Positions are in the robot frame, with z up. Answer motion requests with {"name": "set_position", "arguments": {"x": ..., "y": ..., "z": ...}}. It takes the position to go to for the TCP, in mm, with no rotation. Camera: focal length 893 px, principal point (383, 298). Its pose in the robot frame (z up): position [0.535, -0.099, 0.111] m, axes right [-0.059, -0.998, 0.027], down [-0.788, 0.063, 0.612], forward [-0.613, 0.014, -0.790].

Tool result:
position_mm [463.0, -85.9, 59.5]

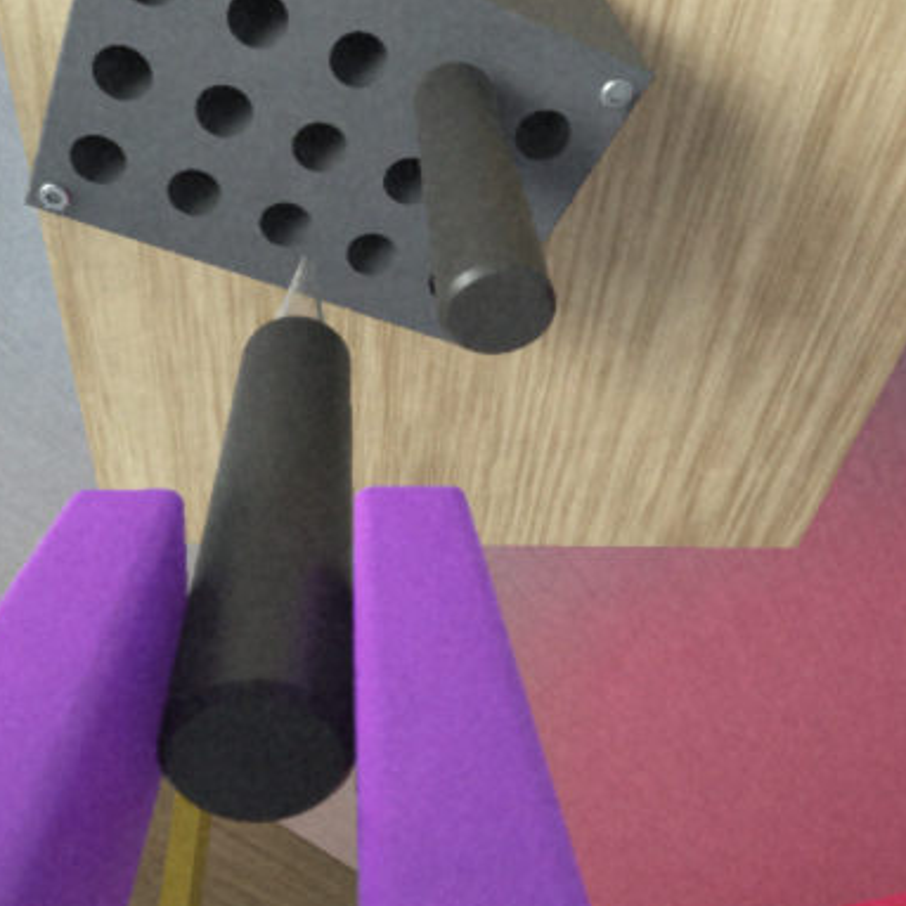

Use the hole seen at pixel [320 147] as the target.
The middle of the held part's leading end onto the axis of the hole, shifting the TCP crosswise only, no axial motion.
{"name": "set_position", "arguments": {"x": 473.9, "y": -88.8, "z": 59.5}}
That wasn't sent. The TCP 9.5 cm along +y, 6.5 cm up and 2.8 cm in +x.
{"name": "set_position", "arguments": {"x": 491.0, "y": 9.1, "z": 124.5}}
